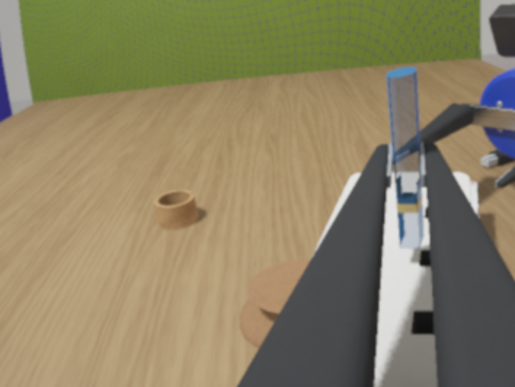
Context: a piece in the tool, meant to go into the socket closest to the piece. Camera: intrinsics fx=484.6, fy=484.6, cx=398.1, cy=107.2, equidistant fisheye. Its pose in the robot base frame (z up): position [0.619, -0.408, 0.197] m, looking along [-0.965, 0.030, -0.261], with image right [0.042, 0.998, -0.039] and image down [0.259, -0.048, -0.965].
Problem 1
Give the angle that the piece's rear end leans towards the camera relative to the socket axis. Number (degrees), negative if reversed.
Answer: -3
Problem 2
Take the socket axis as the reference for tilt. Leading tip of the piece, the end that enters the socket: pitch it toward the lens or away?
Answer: Away
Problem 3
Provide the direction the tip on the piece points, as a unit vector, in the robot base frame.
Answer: [0.06, 0.02, -1.00]
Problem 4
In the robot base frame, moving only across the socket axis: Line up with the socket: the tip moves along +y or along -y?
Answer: +y
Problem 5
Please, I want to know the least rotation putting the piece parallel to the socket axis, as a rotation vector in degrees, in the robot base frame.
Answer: [-1, 3, 0]
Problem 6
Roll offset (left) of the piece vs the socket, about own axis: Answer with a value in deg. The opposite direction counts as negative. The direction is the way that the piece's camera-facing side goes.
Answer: 7
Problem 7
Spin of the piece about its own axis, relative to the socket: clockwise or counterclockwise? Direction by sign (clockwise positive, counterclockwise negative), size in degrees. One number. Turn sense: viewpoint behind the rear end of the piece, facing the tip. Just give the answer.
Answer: 7
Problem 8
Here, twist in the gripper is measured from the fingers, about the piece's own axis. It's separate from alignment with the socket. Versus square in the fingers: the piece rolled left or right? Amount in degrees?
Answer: left, 11°
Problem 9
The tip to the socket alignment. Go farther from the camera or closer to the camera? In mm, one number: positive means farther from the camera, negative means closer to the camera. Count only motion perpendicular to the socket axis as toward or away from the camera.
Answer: -0.4
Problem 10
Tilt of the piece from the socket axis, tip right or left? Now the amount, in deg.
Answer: right, 1°
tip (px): x=412, y=242
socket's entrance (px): x=430, y=258
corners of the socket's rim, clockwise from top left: x=420, y=249, x=442, y=249, x=441, y=266, x=418, y=266
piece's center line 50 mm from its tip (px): x=403, y=91
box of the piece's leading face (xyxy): [399, 235, 424, 249]
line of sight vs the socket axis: 57°
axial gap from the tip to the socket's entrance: 6.0 mm
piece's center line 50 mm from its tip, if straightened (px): x=407, y=92
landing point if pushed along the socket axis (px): x=412, y=257
